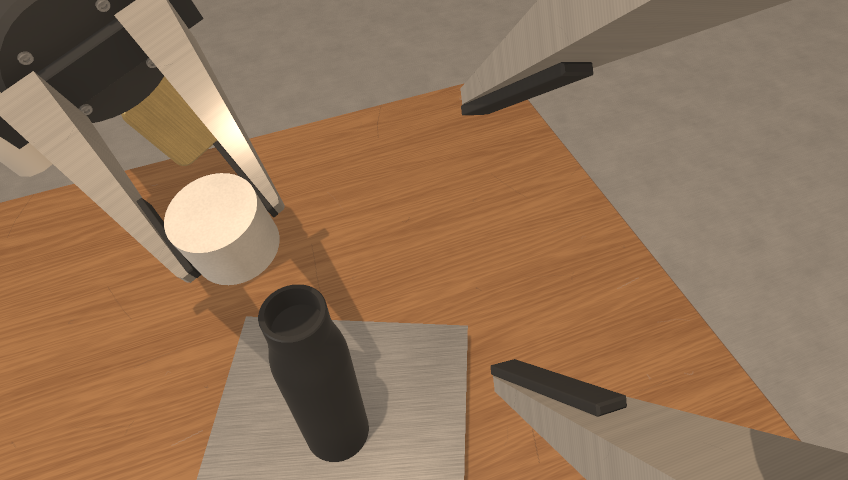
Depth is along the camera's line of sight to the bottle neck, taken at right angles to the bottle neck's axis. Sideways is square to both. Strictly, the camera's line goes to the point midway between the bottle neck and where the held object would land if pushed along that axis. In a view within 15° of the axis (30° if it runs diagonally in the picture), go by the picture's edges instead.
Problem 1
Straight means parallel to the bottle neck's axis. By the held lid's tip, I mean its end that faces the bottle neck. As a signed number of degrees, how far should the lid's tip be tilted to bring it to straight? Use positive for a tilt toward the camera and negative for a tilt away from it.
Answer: +6°

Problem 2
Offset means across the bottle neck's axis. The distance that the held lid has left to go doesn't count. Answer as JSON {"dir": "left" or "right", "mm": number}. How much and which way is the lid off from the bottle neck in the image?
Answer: {"dir": "left", "mm": 9.2}

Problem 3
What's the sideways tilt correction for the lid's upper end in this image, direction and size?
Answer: Right, 8°

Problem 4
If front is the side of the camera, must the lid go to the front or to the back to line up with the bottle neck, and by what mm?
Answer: To the front, 11.2 mm.

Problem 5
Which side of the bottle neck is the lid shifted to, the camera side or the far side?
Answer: The far side, 11.2 mm.
